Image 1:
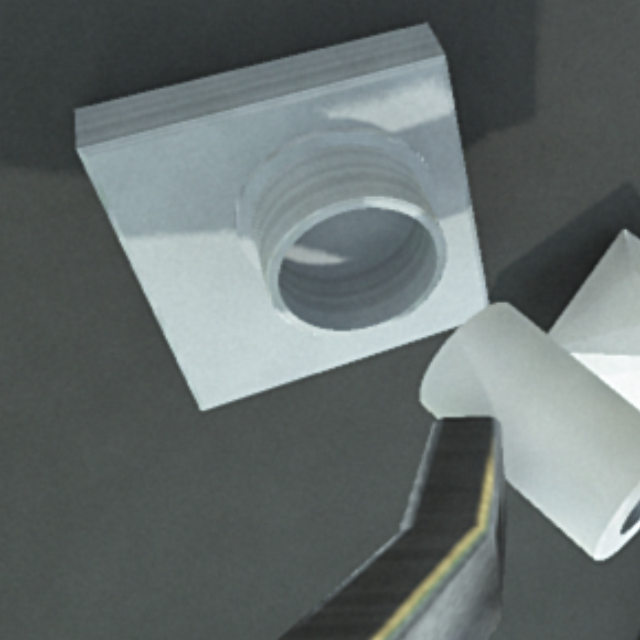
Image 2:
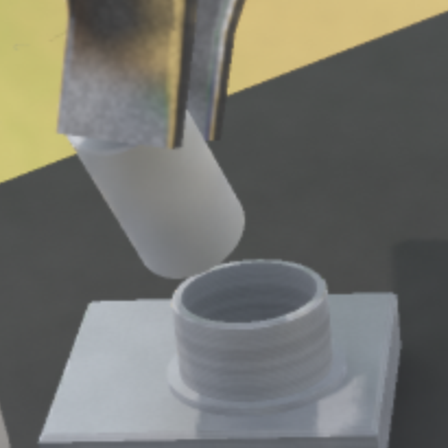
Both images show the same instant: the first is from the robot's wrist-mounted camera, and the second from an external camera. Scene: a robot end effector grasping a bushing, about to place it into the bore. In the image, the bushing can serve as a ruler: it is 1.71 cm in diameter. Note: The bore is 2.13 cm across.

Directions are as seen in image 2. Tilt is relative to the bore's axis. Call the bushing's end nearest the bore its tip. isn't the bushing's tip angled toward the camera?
no

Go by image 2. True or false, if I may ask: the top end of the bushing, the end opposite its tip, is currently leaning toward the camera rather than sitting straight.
True

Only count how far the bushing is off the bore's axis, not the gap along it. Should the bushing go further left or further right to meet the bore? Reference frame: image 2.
right

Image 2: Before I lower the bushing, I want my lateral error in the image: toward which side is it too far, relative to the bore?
The left.

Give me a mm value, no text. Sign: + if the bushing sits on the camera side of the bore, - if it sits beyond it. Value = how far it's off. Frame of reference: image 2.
8.6

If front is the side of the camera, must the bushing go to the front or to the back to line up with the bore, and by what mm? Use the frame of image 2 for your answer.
To the back, 8.6 mm.

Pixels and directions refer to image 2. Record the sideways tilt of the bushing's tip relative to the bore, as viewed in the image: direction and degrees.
Right, 16.5°

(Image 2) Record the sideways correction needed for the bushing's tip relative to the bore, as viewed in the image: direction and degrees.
Left, 16.5°
